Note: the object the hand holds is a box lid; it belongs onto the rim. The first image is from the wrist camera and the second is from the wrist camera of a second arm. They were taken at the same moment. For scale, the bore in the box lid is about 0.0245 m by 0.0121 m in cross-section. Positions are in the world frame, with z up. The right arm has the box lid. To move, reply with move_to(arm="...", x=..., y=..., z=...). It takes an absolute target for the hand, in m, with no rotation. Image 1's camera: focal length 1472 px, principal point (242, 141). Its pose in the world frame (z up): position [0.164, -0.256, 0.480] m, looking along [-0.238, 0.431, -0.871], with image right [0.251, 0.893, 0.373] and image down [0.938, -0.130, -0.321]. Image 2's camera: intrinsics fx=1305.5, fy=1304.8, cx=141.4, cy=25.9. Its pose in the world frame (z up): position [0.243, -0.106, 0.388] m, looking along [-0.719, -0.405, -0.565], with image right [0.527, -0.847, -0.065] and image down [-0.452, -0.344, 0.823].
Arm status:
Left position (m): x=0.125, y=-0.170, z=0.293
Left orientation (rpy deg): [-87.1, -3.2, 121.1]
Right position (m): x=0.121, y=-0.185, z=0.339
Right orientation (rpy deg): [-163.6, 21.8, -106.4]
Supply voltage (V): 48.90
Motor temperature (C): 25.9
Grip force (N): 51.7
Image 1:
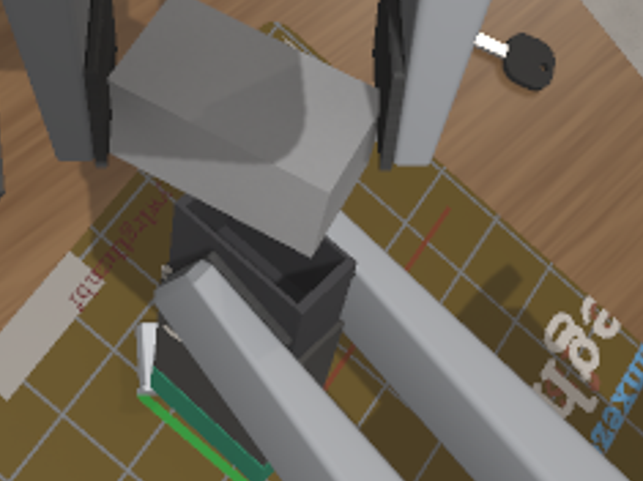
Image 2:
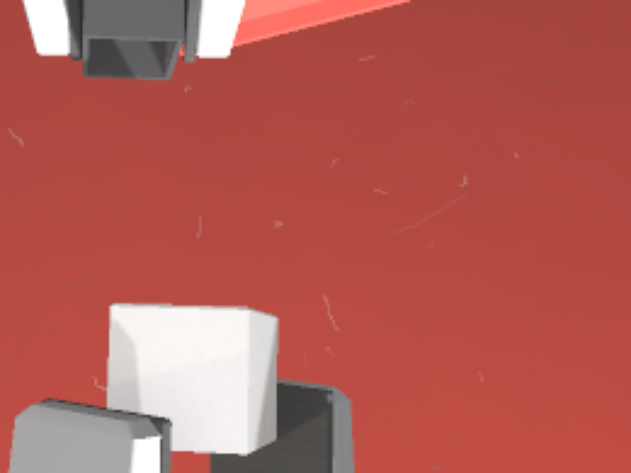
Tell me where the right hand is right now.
x=0.121, y=-0.185, z=0.339
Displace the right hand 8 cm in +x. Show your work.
Now at x=0.121, y=-0.185, z=0.339
Move by x=0.080, y=0.000, z=0.000
x: 0.121 + 0.080 = 0.201
y: -0.185 + 0.000 = -0.185
z: 0.339 + 0.000 = 0.339
So: move_to(arm="right", x=0.201, y=-0.185, z=0.339)
